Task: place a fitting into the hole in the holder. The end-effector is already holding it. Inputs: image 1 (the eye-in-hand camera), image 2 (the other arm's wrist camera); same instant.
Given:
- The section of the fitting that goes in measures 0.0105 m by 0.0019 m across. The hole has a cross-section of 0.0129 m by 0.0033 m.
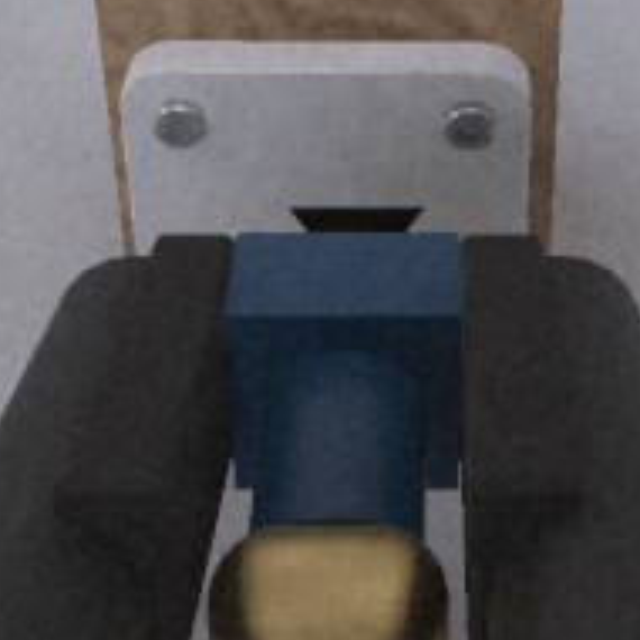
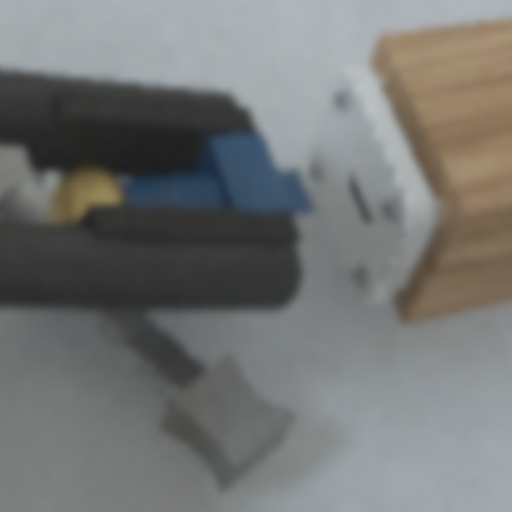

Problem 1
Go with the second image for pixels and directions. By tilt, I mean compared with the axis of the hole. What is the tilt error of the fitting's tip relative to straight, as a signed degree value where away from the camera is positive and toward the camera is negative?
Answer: +4°
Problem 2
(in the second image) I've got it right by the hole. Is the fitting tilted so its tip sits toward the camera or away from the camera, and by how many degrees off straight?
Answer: Tip away from the camera, 4°
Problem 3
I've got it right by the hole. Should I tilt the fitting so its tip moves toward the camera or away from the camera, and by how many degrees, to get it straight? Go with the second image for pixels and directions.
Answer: Tip toward the camera, 4°
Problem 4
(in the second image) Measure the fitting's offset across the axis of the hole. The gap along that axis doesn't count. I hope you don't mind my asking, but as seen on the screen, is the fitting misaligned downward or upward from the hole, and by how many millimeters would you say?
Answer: Upward, 2.8 mm
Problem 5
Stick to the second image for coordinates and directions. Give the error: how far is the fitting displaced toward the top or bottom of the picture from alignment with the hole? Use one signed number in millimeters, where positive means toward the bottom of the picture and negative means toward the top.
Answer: -2.8 mm
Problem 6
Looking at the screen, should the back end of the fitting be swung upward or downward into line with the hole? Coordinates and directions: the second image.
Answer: downward
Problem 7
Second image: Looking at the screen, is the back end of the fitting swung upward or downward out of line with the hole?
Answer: upward
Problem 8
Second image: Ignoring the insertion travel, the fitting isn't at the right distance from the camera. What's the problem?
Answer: It's too close to the camera.
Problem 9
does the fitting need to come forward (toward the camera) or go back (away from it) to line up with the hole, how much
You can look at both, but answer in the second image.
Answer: back, 5.4 mm
